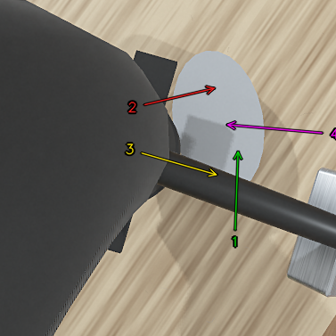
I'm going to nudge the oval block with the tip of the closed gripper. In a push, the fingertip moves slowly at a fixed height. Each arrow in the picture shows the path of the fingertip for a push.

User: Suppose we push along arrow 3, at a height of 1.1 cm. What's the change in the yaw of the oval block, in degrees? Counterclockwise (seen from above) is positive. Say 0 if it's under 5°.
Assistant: 38

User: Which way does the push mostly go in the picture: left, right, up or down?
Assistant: right
